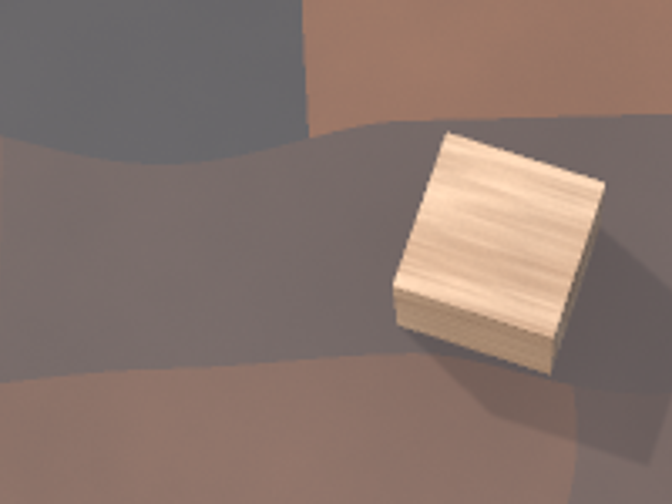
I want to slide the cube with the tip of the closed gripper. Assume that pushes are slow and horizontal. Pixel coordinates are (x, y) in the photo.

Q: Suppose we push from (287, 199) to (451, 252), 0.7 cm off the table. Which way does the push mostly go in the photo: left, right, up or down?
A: right

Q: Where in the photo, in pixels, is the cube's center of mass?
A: (499, 255)

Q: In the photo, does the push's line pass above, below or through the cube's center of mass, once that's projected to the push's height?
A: Through it

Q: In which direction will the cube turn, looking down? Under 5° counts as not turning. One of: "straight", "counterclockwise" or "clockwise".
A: straight
